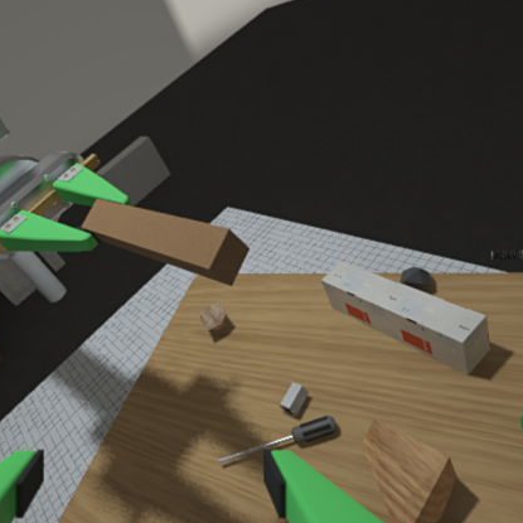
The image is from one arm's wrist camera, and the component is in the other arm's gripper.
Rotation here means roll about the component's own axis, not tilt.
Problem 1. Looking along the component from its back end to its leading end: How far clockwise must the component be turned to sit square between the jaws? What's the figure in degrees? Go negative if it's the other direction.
-19.6
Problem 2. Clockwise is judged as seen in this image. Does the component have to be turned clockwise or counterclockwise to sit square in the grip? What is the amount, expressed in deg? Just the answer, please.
Clockwise, 19.6°
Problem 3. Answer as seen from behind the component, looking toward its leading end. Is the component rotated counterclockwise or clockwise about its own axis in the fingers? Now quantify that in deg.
Clockwise, 19.6°
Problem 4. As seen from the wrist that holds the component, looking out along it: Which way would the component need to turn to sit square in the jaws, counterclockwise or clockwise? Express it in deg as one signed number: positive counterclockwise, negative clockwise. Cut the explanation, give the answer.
19.6
